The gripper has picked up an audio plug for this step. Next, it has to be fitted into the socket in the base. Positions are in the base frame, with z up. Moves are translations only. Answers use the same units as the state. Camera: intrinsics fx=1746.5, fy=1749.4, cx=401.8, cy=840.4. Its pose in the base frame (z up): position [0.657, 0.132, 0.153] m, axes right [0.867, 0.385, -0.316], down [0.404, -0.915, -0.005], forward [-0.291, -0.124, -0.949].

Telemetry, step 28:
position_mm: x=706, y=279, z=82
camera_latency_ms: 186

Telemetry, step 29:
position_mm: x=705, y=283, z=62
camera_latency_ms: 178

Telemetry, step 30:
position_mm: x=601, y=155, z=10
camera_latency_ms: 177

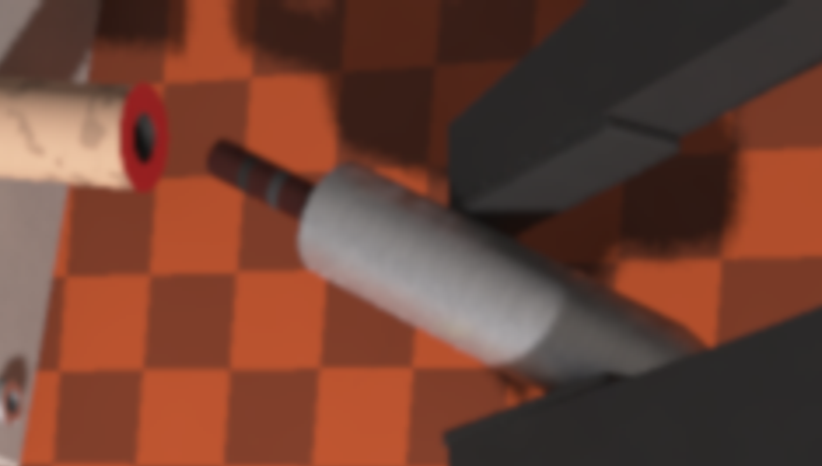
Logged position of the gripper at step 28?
x=706, y=279, z=82

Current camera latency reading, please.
177 ms

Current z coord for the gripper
10 mm
